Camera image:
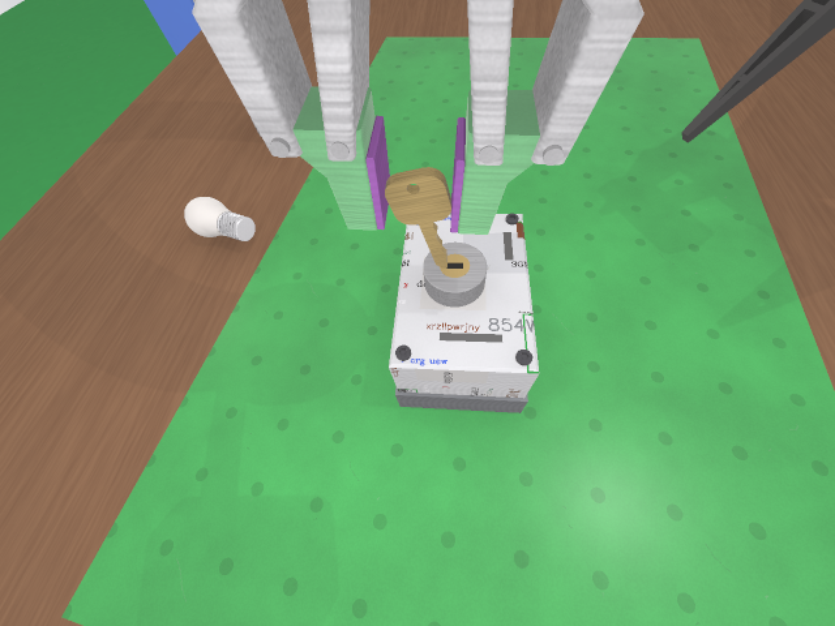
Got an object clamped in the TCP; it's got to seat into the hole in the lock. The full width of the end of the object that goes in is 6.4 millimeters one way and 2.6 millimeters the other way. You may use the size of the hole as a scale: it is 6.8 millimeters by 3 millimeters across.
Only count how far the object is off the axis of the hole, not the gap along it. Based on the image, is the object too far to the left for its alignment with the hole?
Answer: Yes
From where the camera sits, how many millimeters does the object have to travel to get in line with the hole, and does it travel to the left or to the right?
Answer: 4 mm, to the right
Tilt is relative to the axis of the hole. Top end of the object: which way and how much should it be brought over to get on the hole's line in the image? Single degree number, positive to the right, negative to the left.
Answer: 12°
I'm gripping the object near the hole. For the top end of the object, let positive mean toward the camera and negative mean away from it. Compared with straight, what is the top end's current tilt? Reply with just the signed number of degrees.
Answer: 3
